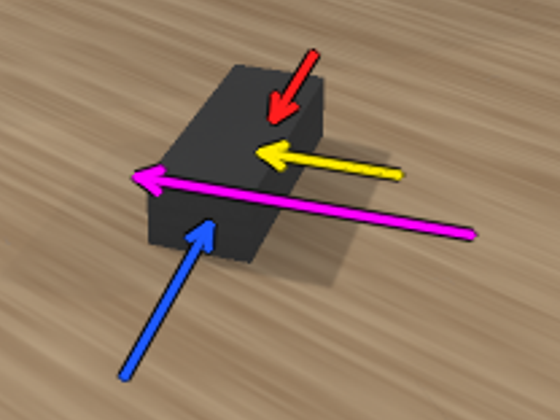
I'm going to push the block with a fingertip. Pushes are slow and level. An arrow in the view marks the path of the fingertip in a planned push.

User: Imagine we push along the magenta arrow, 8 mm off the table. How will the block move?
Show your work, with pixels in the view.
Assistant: The push goes from (471, 234) to (138, 176).
In the view, it goes mostly left.
The center of mass is at (242, 155).
The push's line passes below the center of mass.
Pushing left, below the center of mass, turns it clockwise.
Answer: It slides, and turns clockwise by about 55° (seen from above).
